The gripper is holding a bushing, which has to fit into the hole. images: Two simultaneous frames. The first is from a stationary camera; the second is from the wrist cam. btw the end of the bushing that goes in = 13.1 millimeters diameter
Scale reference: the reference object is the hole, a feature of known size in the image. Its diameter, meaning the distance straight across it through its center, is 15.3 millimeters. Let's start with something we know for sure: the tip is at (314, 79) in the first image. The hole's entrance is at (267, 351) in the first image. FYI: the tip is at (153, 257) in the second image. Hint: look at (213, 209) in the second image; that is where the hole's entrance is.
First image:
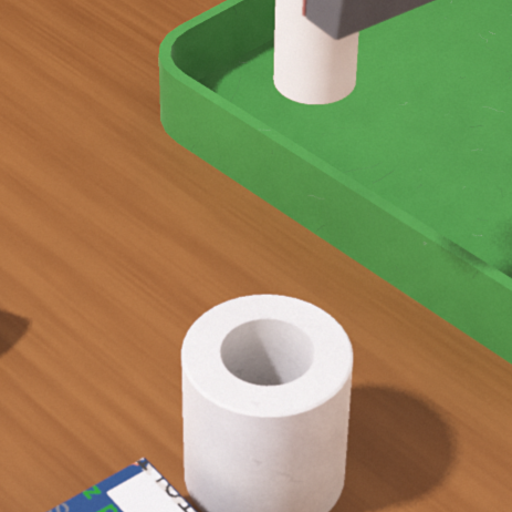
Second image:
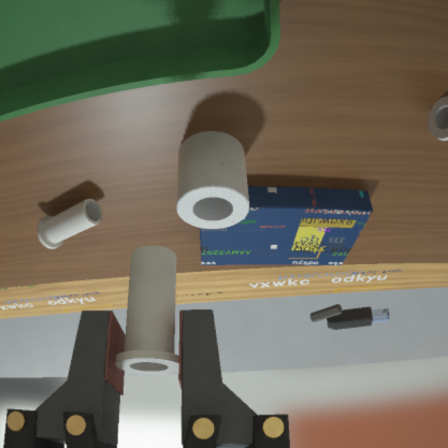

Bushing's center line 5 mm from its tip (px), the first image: (315, 54)
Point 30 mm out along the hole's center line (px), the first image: (270, 208)
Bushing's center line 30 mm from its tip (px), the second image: (149, 359)
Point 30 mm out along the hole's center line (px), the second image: (214, 280)
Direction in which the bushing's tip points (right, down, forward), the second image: [0.01, -0.94, 0.35]
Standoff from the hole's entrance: 33.3 mm
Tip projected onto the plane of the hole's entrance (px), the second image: (159, 170)
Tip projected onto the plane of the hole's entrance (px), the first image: (307, 236)

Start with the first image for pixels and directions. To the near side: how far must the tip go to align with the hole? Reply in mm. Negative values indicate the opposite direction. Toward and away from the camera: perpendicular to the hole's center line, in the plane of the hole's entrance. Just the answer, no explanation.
28.2

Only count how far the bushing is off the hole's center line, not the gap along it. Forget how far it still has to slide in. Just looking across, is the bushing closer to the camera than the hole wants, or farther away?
farther away

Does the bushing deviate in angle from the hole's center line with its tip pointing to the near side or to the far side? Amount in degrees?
0°

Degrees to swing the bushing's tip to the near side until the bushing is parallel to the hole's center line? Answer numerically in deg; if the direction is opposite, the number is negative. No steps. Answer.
0
